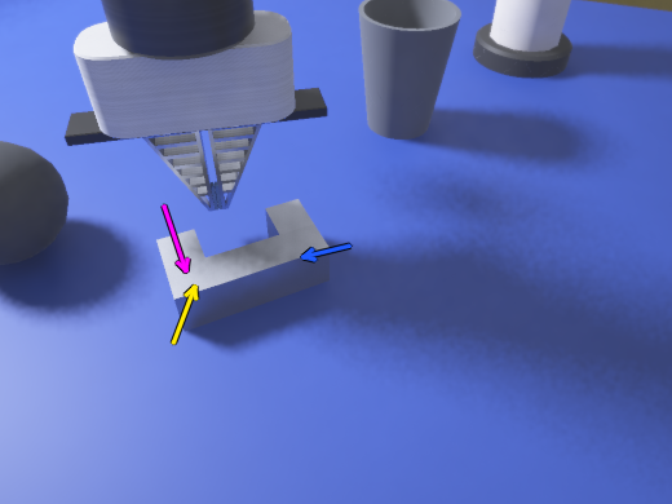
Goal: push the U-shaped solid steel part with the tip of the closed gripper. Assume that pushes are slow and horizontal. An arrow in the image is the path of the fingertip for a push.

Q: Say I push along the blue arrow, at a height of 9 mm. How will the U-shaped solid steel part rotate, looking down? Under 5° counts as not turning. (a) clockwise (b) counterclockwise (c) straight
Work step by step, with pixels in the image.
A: The push goes from [349, 245] to [303, 256].
In the image, it goes mostly left.
The center of mass is at [247, 265]. Projected to the push's height, it's at [248, 270].
The push's line passes through the center of mass.
Pushing left, through the center of mass, slides it with almost no turn.
Answer: c
